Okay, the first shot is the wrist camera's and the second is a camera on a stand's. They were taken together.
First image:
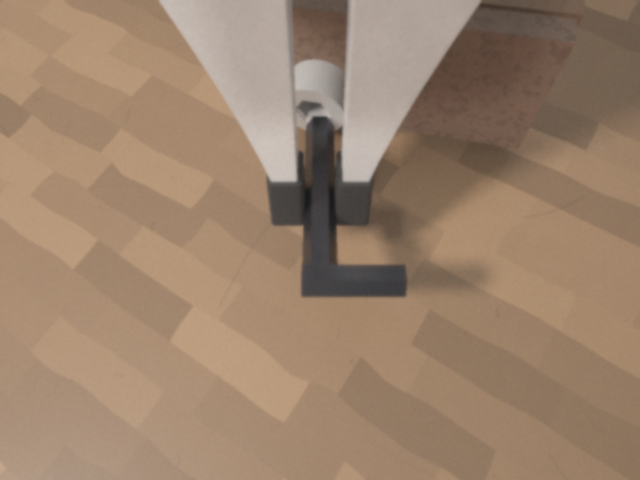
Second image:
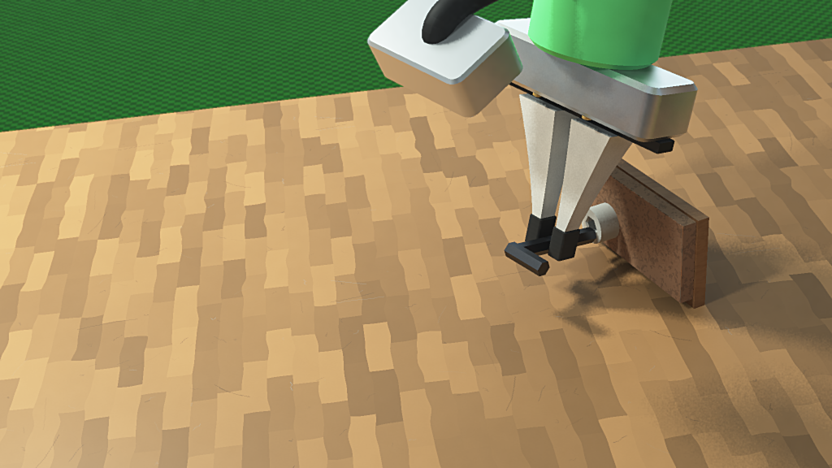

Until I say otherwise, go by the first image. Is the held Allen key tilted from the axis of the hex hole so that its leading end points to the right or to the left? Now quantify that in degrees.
10 degrees left

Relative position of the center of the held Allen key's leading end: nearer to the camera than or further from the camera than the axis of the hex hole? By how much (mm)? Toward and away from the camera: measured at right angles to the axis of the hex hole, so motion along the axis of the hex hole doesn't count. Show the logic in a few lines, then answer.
The first image: leading end at [320, 124], hex hole at [312, 112]
The second image: leading end at [591, 234], hex hole at [591, 226]
Let g be the gap along the axis, d the offset away from the first image's camera, and s the offset to the right in the first image
s ≈ 3.2 mm
In the first image it looks 2.9 mm out along the axis: 0.81 g + 0.59 d - 0.01 s = 2.9
In the second image it looks 4.4 mm across the axis (down is positive): 0.66 d + 0.75 s = 4.4
Solving: g = 1.4 mm, d = 3.0 mm
So: 3.0 mm further

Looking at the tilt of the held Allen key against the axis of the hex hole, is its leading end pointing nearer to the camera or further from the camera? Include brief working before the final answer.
If it were straight, the held Allen key would be seen about 55° from end-on
It's seen about 39° from end-on
Its tail end leans 55 - 39 = 16° nearer to the camera, so its leading end points further from the camera
So: further

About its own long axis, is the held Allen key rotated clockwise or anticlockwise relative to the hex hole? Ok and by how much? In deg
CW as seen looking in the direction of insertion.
2 degrees clockwise
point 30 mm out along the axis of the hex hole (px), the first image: [287, 197]
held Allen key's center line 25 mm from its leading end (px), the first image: [320, 183]
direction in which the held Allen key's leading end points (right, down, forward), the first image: [0.00, -0.79, 0.61]
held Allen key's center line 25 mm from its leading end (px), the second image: [559, 242]
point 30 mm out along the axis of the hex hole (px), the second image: [543, 241]
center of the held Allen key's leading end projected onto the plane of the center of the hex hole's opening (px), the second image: [593, 233]
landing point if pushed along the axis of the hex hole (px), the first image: [321, 121]

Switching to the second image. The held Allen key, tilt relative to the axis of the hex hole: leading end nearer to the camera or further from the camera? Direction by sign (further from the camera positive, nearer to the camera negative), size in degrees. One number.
20

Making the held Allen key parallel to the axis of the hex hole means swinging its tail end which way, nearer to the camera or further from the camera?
further
